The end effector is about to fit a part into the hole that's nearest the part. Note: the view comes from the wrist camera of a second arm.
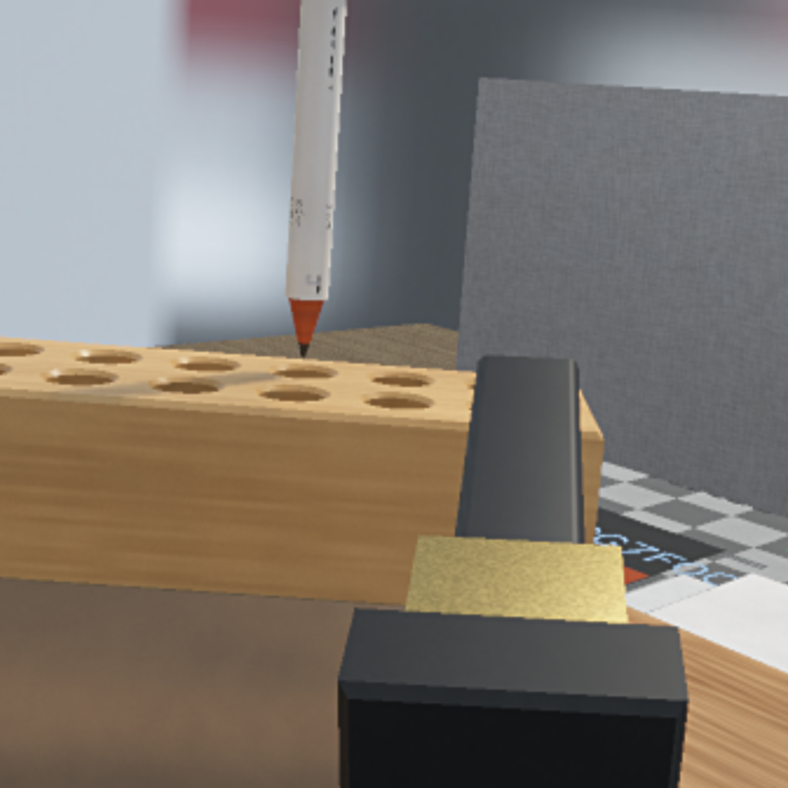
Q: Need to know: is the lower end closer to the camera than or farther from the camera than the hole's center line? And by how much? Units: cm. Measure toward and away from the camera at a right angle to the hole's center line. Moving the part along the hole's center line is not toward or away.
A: Unclear from this view: probably between 0.9 cm closer and 0.2 cm farther. A closer look or another angle would help.
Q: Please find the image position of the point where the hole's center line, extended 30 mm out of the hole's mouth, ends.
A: (310, 246)
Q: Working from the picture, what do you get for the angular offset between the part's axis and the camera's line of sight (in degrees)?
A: 78
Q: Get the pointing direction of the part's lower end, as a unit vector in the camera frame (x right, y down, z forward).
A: [-0.08, 0.98, 0.18]
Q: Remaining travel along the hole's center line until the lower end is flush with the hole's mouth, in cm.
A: 0.3 cm
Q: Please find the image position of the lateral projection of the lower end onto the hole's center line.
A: (304, 357)
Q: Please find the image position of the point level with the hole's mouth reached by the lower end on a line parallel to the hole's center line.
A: (302, 371)
